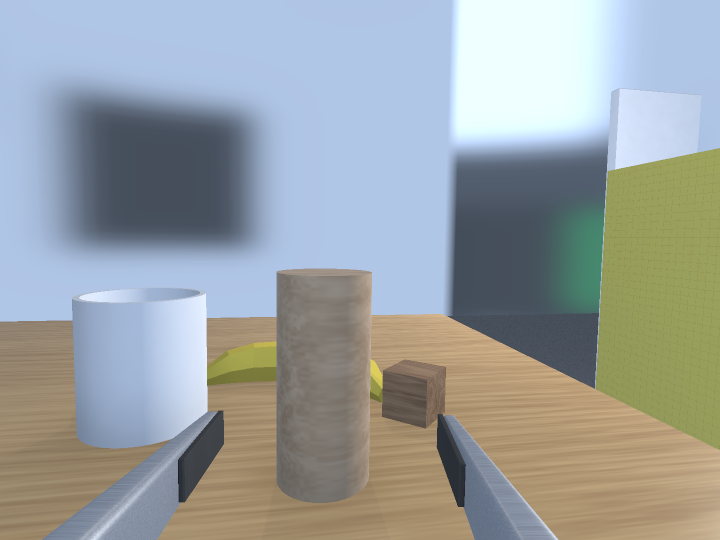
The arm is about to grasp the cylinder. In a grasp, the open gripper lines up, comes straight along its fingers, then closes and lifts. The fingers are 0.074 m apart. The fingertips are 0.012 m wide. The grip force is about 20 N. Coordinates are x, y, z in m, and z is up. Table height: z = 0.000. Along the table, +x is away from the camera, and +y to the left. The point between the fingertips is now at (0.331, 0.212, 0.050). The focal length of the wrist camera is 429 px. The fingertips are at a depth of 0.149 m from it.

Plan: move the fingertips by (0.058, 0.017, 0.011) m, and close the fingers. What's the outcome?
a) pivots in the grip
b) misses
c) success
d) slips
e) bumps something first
c

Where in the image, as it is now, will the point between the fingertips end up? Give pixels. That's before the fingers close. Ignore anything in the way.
(302, 352)
